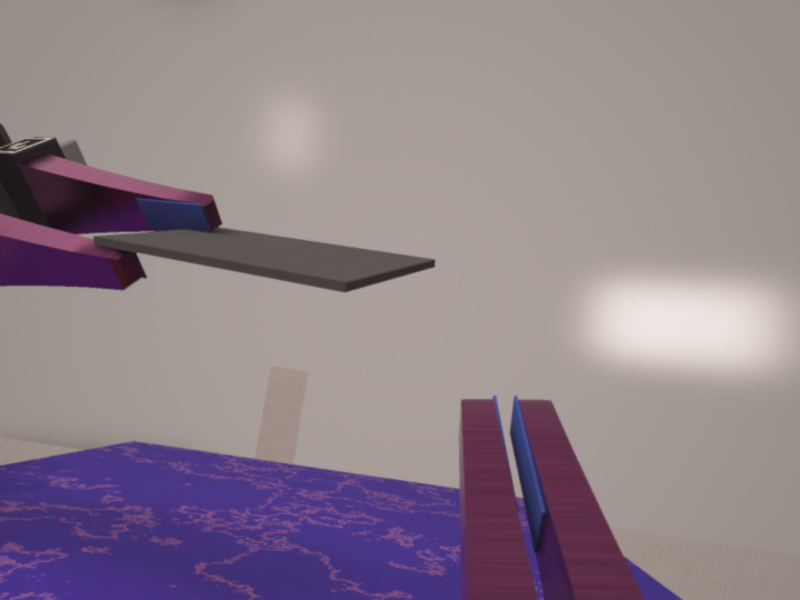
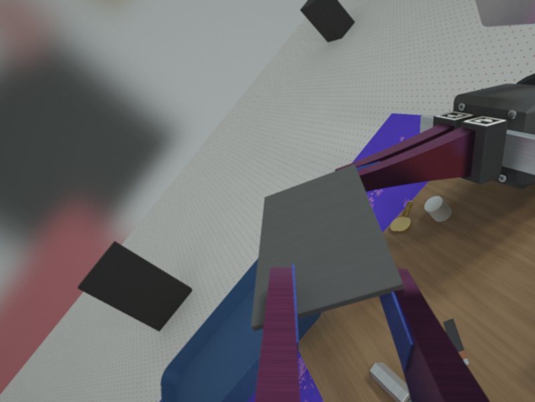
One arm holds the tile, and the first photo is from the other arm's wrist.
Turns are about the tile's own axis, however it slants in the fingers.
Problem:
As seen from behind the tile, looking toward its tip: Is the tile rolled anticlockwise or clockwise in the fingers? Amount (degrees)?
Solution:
Anticlockwise, 23°
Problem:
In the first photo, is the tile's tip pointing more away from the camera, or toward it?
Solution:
Toward
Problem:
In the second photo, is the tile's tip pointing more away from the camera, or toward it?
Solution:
Away
